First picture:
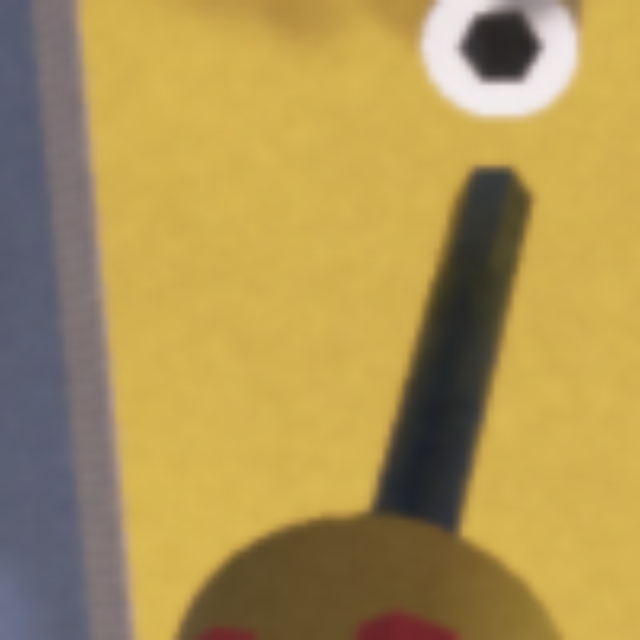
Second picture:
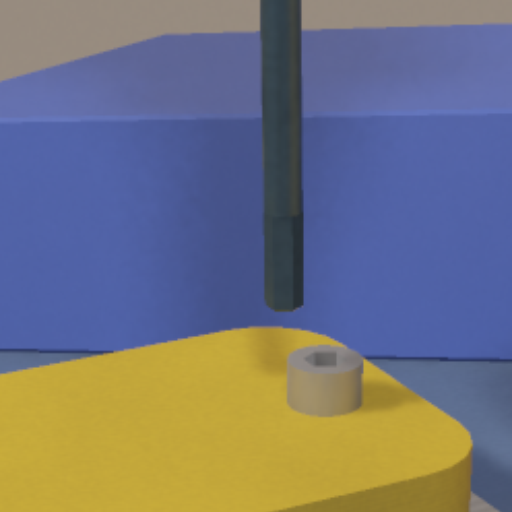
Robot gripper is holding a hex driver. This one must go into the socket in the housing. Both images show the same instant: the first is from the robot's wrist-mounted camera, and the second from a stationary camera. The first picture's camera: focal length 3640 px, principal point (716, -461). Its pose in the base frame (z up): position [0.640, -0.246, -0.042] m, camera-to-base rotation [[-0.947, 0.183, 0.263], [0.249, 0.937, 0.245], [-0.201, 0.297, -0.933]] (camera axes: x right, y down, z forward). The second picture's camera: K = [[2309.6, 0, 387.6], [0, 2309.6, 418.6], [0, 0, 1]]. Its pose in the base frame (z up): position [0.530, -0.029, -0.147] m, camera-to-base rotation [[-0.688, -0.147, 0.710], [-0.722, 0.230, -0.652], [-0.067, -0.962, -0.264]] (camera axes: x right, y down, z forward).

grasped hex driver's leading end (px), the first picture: (494, 195)
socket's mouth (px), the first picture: (500, 46)
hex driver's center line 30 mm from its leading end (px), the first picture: (409, 540)
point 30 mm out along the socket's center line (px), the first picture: (439, 351)
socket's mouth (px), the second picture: (325, 359)
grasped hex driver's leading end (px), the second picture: (284, 306)
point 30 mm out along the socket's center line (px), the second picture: (328, 73)
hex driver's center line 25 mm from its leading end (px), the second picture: (281, 61)
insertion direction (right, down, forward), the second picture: [-0.02, 0.91, 0.41]
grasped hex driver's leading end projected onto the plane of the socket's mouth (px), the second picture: (284, 368)
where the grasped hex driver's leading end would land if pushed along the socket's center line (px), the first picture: (506, 133)
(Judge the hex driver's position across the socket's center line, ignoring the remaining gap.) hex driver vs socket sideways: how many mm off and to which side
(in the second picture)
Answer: 4.2 mm, left
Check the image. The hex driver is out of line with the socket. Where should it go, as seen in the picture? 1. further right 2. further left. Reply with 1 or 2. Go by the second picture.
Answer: 1
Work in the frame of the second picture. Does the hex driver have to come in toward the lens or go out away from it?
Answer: out
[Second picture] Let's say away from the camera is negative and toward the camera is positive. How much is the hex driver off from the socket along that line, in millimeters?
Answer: +2.4 mm
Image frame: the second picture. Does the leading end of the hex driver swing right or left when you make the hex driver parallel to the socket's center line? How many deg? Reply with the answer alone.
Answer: left, 1°
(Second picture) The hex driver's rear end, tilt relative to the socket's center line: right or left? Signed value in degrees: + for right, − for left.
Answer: -1
